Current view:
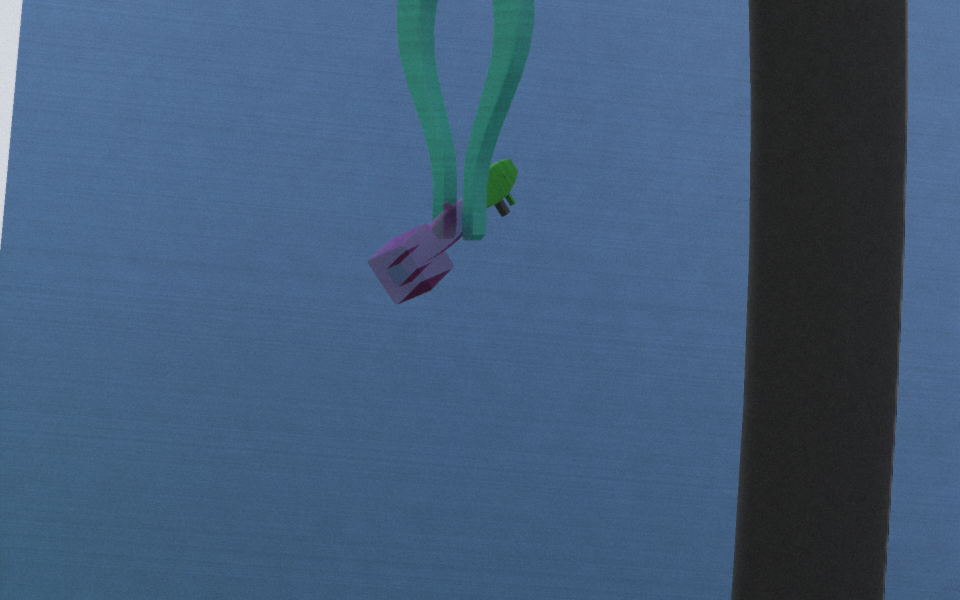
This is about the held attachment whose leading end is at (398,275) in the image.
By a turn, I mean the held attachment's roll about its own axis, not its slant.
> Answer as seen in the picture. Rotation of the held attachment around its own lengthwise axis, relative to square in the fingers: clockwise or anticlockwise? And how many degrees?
Anticlockwise, 19 degrees
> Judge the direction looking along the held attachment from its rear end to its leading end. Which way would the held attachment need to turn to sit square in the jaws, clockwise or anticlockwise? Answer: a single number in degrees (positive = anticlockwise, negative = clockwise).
19
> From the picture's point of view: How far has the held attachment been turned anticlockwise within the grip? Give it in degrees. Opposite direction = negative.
19
